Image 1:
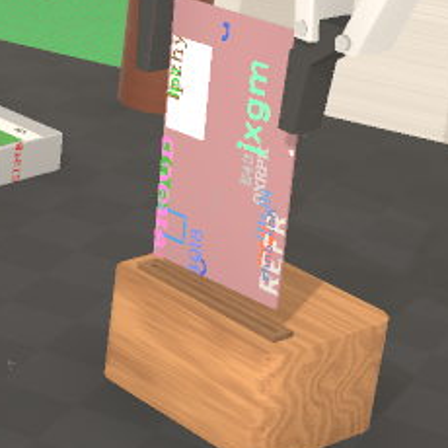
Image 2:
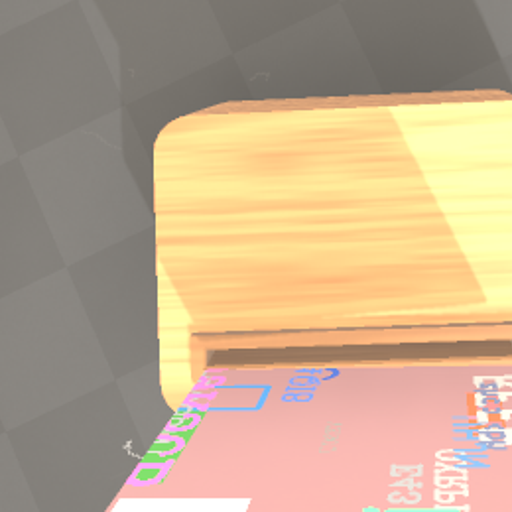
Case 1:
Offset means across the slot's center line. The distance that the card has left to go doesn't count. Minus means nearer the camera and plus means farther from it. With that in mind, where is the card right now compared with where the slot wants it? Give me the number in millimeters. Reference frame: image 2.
+0.8 mm
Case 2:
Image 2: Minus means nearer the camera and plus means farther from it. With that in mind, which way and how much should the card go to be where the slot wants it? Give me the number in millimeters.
-0.8 mm
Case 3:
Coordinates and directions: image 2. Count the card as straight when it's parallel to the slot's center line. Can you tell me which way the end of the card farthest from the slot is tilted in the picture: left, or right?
Left
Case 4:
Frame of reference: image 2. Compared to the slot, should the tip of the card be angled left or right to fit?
Left.
